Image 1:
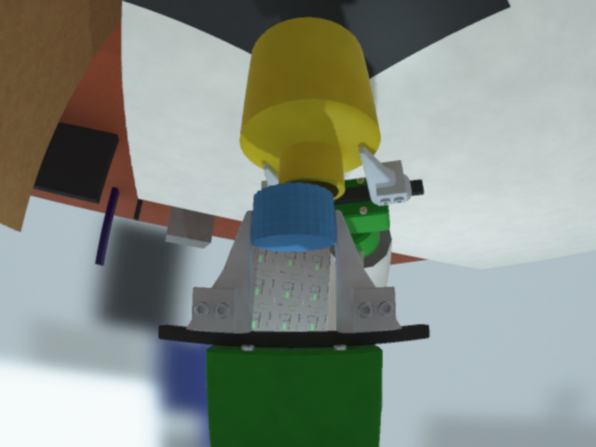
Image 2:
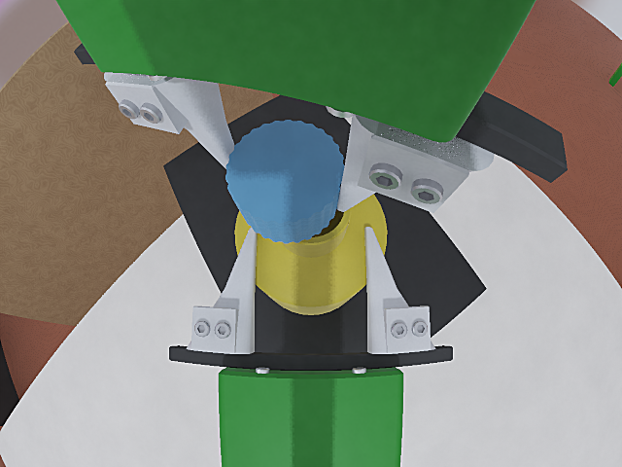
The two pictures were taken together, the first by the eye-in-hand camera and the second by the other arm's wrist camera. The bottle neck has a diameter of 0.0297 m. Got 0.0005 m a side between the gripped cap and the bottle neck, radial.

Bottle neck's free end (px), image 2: x=311, y=205
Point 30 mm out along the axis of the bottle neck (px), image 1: x=313, y=259
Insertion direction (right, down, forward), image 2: [0.00, 0.33, 0.95]
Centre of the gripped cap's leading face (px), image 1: x=293, y=198
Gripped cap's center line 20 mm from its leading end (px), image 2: x=284, y=166
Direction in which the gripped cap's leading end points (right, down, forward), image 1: [-0.01, -0.96, 0.28]
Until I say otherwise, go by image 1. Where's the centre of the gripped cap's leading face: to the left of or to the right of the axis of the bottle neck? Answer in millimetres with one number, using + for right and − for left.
-8.1
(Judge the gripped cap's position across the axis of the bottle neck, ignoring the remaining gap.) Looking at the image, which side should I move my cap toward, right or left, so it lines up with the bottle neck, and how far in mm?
Right, 8.1 mm
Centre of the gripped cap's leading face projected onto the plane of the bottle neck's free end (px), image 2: x=289, y=199
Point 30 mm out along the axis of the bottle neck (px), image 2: x=311, y=158
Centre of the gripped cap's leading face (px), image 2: x=289, y=195
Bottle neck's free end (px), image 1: x=311, y=192
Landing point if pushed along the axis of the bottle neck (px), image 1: x=293, y=192
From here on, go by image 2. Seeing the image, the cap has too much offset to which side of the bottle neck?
The left
